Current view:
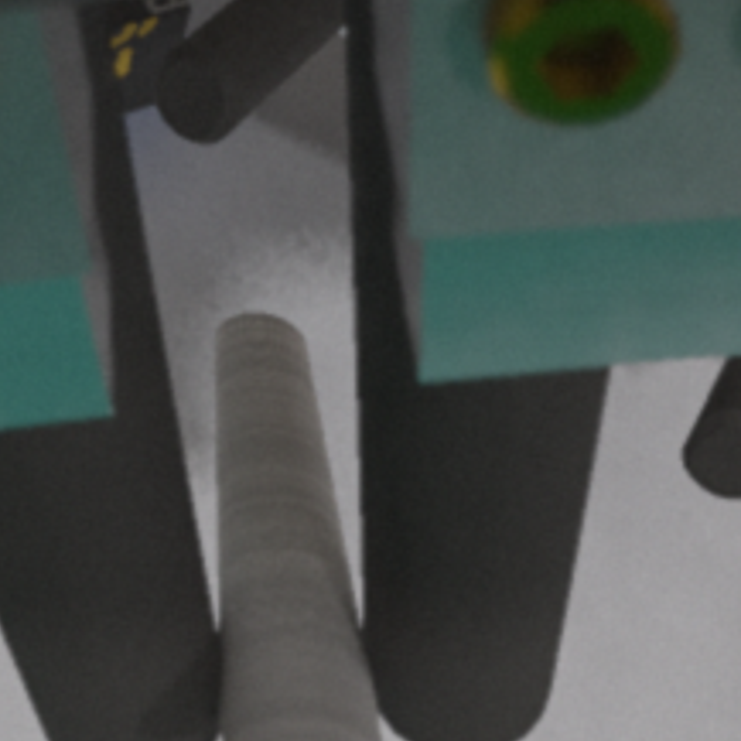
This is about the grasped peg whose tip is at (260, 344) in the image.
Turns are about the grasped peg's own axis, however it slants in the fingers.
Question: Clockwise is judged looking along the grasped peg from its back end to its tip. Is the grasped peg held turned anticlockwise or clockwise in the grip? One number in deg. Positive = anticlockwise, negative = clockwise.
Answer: -17
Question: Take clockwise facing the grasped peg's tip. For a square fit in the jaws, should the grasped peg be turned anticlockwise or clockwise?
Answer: Clockwise
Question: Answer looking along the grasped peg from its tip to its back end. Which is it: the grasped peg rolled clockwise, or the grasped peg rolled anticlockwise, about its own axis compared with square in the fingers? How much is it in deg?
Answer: Anticlockwise, 17 degrees
